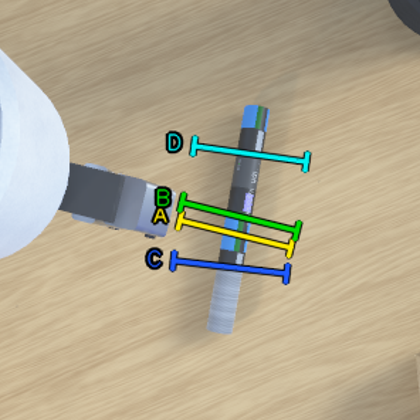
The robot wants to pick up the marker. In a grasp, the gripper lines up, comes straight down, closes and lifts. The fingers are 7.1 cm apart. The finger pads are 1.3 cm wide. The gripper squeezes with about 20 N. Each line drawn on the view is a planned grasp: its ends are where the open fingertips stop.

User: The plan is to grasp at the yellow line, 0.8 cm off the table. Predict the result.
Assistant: It's held firmly, and lifts cleanly.
